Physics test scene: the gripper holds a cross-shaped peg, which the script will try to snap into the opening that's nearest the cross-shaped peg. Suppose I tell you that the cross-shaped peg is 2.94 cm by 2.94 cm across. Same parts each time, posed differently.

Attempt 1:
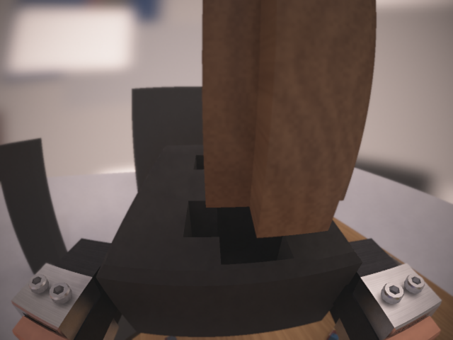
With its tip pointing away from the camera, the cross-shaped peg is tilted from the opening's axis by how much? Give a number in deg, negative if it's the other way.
+3
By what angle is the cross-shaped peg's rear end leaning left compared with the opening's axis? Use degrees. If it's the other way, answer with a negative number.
-1
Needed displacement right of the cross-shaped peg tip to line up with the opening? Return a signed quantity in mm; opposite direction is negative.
-5.6
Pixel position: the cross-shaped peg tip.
[273, 187]
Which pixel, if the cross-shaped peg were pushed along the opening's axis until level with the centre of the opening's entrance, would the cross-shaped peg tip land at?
[268, 224]

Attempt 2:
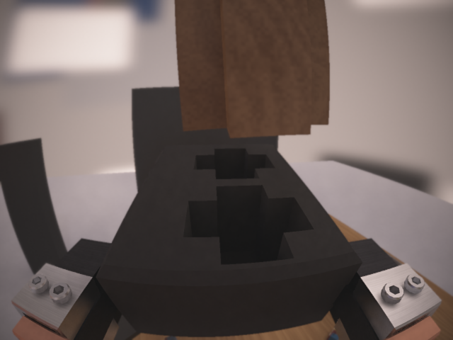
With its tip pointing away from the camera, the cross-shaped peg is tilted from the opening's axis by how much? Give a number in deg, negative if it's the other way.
-2
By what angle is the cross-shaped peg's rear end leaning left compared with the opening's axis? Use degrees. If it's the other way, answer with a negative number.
+4
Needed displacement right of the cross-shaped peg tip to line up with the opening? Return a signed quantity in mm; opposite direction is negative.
-0.2
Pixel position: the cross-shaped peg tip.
[254, 120]
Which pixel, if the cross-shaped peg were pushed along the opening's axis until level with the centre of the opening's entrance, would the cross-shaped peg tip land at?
[248, 210]

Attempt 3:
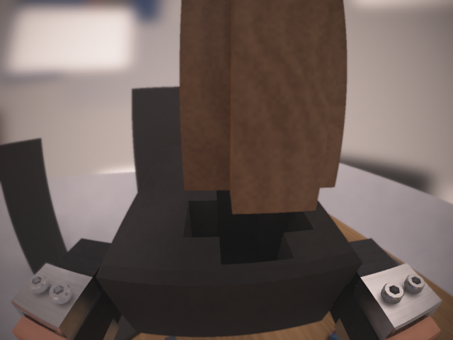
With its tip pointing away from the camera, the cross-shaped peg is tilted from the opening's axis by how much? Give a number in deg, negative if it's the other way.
-6
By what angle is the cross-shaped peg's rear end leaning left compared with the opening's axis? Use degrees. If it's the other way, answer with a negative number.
+1
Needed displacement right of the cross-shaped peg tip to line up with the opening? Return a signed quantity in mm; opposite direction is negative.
-1.9
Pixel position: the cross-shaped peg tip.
[259, 176]
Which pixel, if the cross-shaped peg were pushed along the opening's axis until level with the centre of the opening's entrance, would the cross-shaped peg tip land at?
[254, 225]
